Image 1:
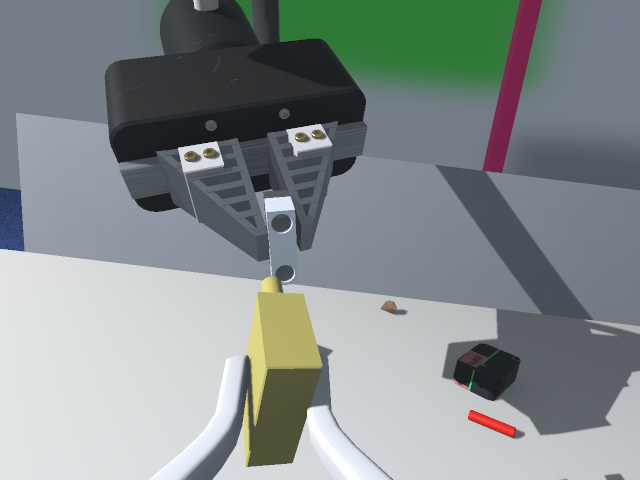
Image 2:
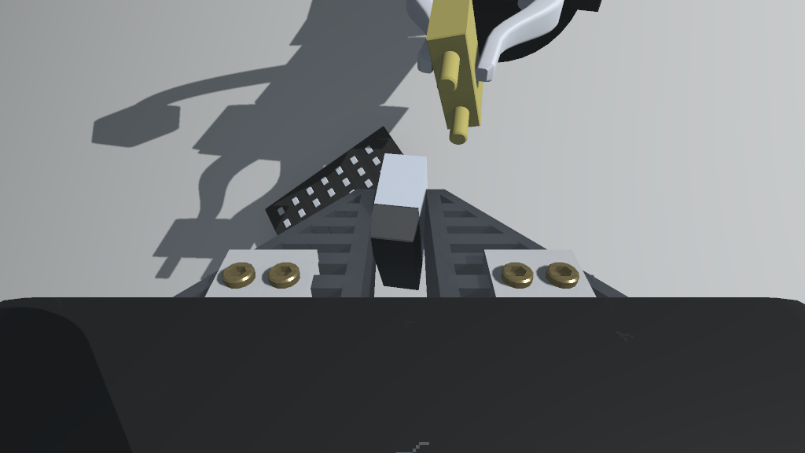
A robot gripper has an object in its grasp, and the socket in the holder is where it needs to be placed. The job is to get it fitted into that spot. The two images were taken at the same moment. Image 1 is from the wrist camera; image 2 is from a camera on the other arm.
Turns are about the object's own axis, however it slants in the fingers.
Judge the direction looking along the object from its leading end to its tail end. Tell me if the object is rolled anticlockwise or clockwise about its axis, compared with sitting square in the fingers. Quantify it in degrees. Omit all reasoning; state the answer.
anticlockwise, 12 degrees
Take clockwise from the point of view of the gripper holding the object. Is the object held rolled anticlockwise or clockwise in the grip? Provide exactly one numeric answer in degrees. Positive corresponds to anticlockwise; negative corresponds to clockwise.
-12
